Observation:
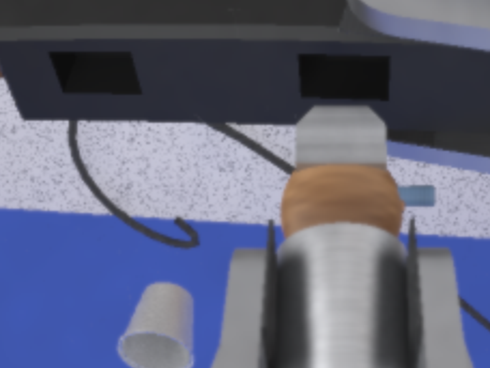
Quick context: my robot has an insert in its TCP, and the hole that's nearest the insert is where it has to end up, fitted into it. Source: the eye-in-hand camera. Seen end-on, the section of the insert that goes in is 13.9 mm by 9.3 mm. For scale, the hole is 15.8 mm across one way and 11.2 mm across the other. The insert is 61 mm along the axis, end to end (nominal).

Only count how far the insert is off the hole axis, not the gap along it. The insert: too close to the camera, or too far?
Too close

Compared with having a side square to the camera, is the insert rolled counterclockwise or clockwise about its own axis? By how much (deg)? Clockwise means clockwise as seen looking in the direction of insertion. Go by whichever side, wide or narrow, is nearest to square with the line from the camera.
0°

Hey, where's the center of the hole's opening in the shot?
(344, 77)

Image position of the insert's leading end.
(340, 118)

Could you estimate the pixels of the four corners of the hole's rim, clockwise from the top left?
(297, 53), (390, 56), (388, 100), (300, 97)

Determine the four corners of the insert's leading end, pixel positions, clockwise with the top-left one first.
(313, 106), (367, 106), (366, 129), (314, 129)

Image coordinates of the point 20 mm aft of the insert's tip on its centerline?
(341, 219)

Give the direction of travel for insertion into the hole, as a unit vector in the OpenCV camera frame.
[0.10, -0.82, 0.56]

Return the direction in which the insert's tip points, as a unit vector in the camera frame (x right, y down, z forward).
[0.03, -0.82, 0.57]

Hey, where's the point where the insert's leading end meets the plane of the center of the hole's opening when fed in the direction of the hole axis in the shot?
(343, 68)

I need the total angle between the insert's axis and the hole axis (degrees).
4
